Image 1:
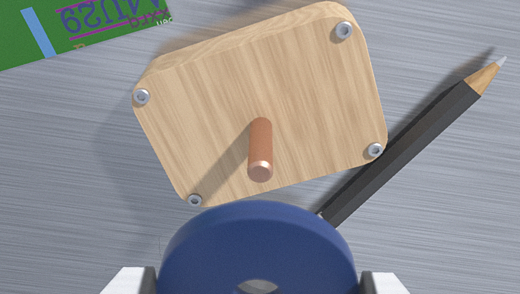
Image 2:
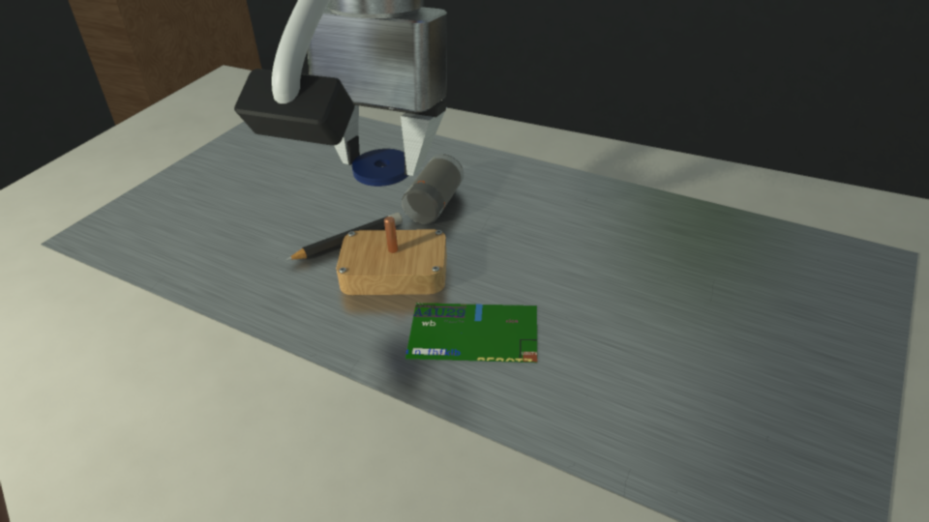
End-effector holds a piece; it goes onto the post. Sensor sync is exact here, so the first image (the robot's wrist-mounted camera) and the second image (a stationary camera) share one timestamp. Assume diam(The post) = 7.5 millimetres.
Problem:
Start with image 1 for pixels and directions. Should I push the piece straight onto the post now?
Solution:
Yes. It's lined up and straight, so guide it straight on.
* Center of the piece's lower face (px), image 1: (258, 276)
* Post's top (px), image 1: (260, 173)
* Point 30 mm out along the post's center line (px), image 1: (258, 246)
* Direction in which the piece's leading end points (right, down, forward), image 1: [0.01, -0.50, 0.86]
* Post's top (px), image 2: (389, 218)
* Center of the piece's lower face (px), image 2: (382, 170)
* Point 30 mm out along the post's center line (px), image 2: (384, 182)
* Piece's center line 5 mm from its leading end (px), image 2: (381, 164)
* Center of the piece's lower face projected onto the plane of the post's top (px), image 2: (388, 219)
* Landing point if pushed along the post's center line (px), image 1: (260, 171)
